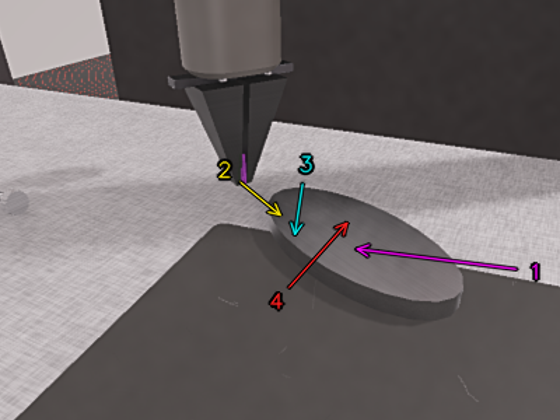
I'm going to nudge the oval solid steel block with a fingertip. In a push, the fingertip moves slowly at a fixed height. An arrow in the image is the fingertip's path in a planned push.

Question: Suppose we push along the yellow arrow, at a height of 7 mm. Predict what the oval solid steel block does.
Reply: It slides along with almost no turn.
